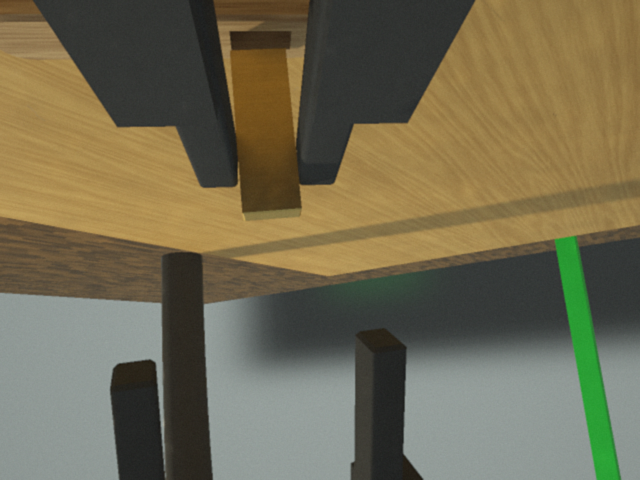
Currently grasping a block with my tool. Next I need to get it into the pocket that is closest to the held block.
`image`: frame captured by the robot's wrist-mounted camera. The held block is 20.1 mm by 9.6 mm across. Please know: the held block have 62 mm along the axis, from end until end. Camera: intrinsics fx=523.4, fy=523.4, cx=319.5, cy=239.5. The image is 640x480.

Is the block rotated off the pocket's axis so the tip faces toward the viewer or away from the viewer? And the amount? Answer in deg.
1 degree toward
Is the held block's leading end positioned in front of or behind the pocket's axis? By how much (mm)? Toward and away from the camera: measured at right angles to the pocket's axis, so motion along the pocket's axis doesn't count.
4.2 mm behind
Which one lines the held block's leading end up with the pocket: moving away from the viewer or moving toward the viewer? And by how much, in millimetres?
4.2 mm toward
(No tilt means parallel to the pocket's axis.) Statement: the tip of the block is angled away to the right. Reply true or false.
false
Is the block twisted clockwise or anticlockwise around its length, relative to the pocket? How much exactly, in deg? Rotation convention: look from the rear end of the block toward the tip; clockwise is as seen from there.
1 degree anticlockwise
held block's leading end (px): (258, 55)
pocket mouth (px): (260, 40)
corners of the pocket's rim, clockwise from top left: (229, 31), (291, 31), (290, 49), (231, 49)
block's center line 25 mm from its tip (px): (263, 117)
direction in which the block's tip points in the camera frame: [-0.10, -0.97, 0.21]
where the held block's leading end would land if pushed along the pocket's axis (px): (257, 47)
